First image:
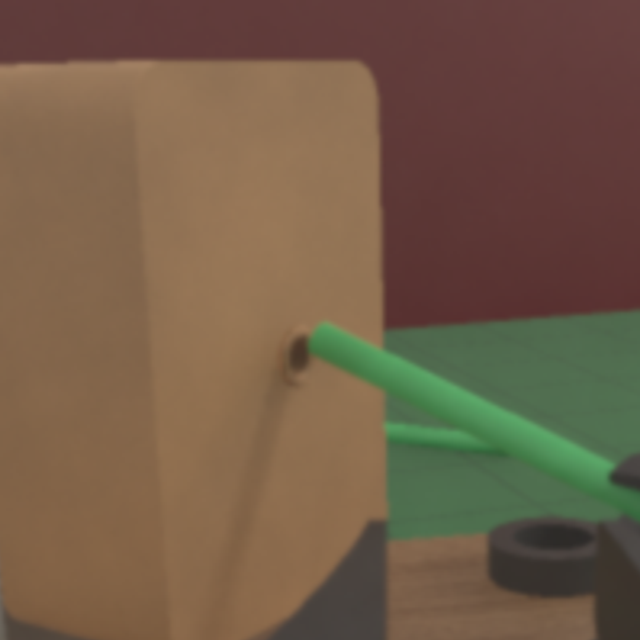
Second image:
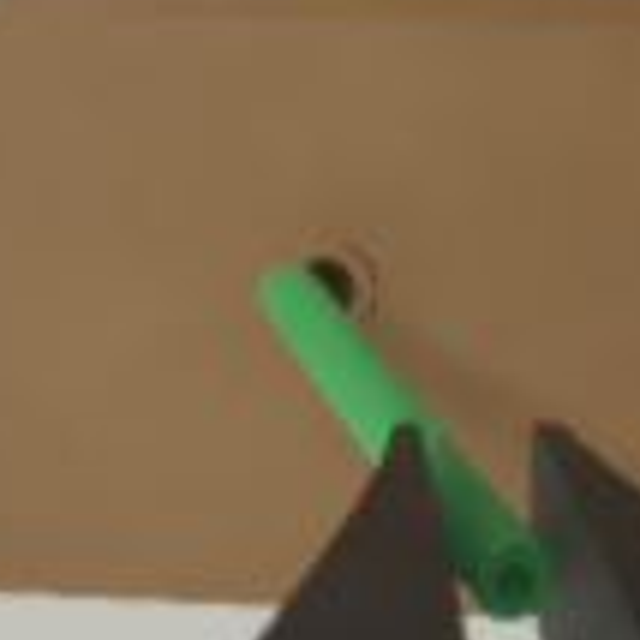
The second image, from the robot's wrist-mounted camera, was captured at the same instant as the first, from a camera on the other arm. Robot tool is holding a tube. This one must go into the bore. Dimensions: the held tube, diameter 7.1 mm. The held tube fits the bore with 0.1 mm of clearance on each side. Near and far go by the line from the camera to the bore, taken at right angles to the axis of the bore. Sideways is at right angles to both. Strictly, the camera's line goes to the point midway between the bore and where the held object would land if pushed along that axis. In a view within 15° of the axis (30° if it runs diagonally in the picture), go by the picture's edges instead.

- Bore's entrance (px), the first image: [302, 357]
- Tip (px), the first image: [319, 338]
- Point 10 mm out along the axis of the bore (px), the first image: [343, 361]
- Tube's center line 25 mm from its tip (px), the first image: [421, 389]
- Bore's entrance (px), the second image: [326, 291]
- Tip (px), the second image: [289, 293]
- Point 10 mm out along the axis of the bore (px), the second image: [317, 314]
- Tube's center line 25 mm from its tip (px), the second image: [338, 355]
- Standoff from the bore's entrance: 0.39 cm
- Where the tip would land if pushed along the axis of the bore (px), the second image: [293, 284]
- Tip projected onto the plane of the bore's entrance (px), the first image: [303, 337]
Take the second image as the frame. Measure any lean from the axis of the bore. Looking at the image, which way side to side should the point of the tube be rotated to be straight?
Right
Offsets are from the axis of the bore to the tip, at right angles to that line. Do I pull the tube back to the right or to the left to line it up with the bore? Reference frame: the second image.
right
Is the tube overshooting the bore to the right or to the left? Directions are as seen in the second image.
left
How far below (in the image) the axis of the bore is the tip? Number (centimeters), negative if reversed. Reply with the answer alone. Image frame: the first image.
-0.40
